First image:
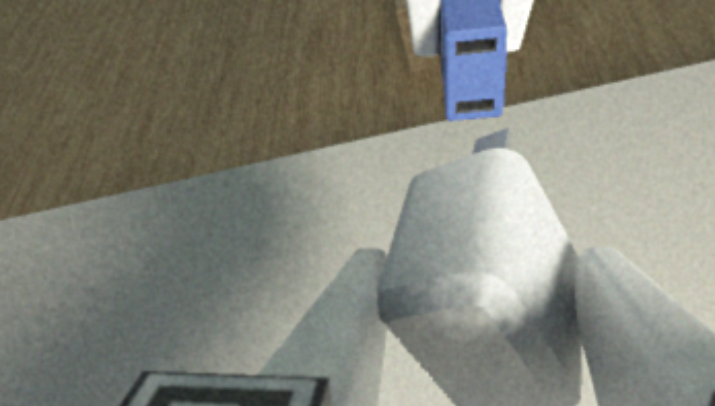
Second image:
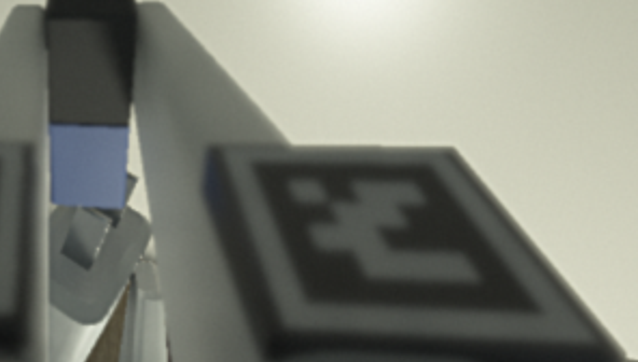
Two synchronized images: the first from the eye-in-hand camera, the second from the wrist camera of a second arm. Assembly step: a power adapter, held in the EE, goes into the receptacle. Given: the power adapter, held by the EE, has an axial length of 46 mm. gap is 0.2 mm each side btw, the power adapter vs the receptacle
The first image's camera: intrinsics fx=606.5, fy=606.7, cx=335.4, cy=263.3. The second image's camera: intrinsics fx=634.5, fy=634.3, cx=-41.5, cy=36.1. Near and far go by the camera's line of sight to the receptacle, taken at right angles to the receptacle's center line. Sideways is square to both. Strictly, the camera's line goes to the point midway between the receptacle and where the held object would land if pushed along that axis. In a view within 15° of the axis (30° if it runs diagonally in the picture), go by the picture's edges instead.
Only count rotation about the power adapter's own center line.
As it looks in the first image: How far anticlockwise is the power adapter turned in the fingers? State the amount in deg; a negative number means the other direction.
28

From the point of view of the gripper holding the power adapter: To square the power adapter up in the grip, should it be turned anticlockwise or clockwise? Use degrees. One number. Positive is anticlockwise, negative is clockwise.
-28
